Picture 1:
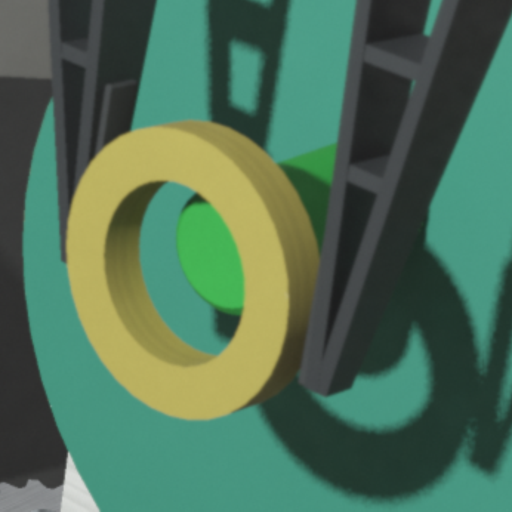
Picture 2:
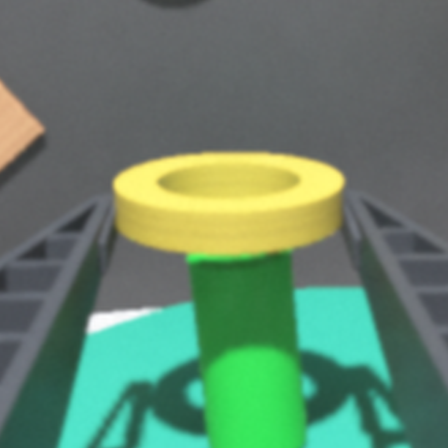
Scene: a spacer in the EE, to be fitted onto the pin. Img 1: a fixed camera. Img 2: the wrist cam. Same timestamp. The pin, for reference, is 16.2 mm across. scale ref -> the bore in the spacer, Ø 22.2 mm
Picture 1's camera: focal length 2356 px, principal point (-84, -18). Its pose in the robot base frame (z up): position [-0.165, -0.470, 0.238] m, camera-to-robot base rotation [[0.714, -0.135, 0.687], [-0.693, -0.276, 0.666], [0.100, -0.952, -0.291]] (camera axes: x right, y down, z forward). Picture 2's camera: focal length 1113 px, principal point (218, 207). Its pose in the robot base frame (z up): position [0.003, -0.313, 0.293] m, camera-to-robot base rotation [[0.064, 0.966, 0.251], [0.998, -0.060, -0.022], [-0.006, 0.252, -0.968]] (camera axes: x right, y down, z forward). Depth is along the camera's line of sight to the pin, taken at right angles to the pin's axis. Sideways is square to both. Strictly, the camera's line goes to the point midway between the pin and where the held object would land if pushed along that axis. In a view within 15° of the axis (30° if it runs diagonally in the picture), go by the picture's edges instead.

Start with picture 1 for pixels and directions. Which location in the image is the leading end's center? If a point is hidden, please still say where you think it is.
(208, 263)

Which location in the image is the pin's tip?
(223, 252)

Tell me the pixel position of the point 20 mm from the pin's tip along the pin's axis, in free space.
(119, 291)

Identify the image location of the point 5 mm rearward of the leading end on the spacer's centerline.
(180, 271)

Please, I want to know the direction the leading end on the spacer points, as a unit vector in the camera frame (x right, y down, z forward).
[0.74, -0.10, 0.66]

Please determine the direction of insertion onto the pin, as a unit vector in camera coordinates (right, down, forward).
[0.69, -0.14, 0.71]

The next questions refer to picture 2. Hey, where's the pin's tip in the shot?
(238, 246)

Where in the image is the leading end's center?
(229, 219)

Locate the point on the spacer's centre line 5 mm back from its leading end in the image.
(228, 188)

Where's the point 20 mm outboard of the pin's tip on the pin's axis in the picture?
(225, 119)

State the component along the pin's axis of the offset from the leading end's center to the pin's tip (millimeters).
4.4 mm

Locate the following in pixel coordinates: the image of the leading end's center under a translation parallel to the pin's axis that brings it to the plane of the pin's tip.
(232, 246)

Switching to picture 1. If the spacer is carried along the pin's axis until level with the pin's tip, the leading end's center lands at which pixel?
(229, 255)

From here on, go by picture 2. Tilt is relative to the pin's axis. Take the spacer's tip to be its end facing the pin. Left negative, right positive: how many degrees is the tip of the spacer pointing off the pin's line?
-5°

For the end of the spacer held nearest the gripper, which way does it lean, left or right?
right

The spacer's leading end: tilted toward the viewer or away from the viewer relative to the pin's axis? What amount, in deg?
Away, 2°

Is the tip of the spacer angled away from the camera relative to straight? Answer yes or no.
yes

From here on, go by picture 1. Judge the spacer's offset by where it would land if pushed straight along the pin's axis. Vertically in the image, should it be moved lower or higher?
Higher

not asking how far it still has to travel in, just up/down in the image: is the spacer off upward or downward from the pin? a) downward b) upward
a
